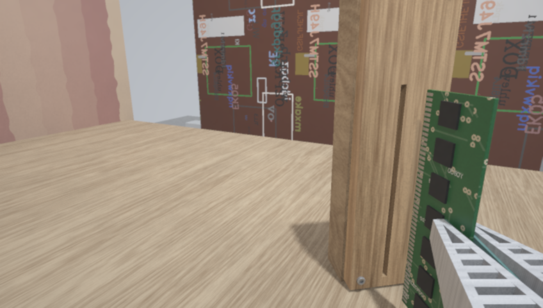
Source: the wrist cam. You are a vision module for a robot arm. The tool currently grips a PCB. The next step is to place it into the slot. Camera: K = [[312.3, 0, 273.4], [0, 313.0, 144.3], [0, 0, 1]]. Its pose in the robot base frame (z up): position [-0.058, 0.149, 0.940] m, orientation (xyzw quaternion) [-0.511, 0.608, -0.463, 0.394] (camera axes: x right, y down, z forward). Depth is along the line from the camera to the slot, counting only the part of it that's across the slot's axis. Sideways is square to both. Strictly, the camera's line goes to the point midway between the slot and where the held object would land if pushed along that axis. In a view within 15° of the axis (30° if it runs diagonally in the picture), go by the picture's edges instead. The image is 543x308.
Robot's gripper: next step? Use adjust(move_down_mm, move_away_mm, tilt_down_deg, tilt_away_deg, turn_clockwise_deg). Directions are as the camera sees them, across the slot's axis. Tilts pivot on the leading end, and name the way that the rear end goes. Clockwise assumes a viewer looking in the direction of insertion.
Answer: adjust(0.0, 0.0, 0, 0, 0)

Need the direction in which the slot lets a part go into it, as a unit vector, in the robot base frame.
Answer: [1.00, 0.00, 0.00]

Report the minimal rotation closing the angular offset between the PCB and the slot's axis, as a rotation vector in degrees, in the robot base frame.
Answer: [0, 0, 0]

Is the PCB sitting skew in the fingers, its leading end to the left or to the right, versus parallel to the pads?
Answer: left

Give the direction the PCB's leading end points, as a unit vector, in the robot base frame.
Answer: [1.00, 0.00, 0.00]

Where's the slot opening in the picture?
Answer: [393, 188]

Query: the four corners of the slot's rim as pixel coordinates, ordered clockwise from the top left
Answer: [400, 88], [406, 87], [387, 273], [382, 274]

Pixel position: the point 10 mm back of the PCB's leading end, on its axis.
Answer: [429, 215]

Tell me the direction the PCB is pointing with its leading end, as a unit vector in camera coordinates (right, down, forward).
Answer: [-0.17, -0.26, 0.95]

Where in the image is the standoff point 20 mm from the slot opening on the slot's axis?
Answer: [418, 207]

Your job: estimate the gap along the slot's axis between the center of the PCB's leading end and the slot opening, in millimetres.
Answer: 17.5 mm

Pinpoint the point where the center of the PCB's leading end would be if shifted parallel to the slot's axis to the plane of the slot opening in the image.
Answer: [393, 188]
